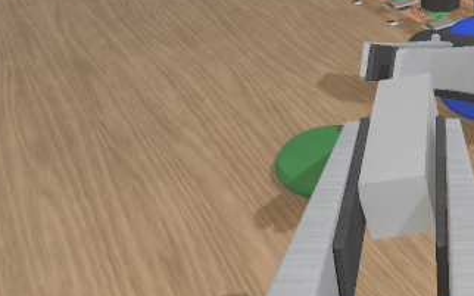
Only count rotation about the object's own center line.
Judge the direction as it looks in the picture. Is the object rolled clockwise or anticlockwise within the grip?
Anticlockwise

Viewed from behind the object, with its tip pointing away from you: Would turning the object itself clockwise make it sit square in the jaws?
Yes

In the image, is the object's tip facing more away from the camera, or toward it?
Away

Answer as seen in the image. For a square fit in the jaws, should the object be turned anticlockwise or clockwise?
Clockwise
